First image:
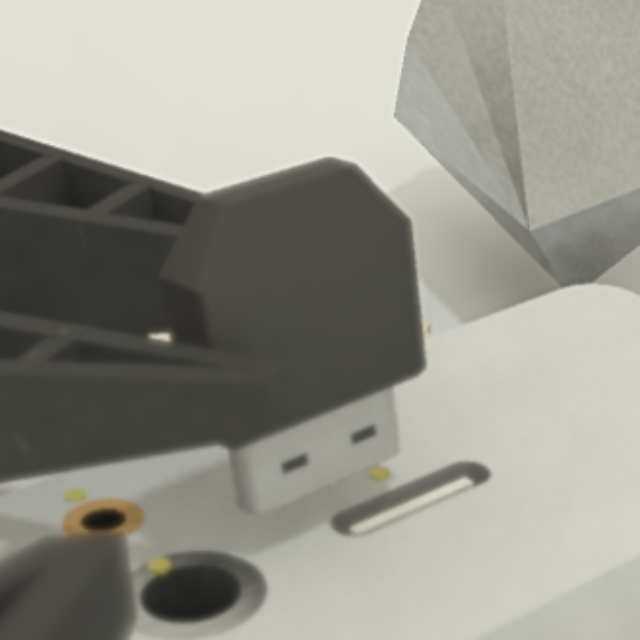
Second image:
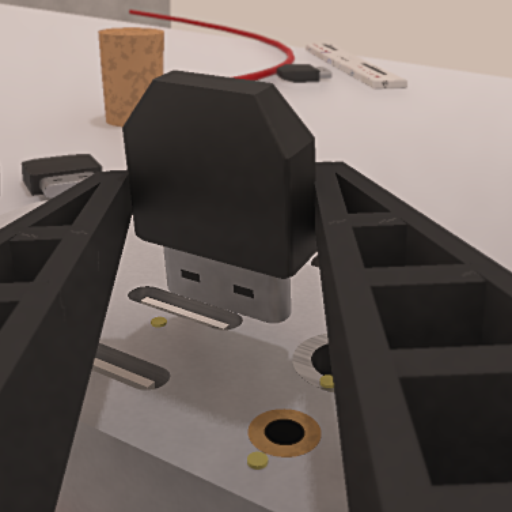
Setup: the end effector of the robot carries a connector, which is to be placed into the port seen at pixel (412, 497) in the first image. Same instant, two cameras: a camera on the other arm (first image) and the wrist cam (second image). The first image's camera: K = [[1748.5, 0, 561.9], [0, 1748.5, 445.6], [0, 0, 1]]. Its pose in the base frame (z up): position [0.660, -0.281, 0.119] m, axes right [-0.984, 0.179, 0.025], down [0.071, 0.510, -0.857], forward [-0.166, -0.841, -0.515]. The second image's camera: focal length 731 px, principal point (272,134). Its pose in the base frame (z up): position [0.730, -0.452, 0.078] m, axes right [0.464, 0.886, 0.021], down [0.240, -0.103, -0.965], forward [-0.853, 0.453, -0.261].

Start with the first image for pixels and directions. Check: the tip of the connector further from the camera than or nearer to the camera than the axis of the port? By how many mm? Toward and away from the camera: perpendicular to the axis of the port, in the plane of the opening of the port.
nearer, 3 mm

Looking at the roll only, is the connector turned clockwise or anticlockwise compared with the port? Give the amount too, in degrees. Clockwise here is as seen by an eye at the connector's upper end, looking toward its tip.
anticlockwise, 1 deg

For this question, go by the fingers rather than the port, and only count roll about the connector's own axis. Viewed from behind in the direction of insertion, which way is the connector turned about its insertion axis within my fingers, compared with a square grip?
Clockwise

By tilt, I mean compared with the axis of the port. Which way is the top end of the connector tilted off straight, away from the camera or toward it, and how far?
Away from the camera, 6 degrees

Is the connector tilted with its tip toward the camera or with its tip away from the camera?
It's tilted 6° with its tip toward the camera.
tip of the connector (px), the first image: (321,478)
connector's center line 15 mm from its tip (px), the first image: (299,326)
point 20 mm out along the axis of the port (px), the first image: (408,308)
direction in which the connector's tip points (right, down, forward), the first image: [0.06, 0.90, 0.43]
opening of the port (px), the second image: (183,306)
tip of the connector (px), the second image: (227,300)
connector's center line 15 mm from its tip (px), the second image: (219,191)
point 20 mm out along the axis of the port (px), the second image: (182,164)
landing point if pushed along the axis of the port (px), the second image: (227,332)
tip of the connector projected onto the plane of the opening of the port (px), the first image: (323,519)

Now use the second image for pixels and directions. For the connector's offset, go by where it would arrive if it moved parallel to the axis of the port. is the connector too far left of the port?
no
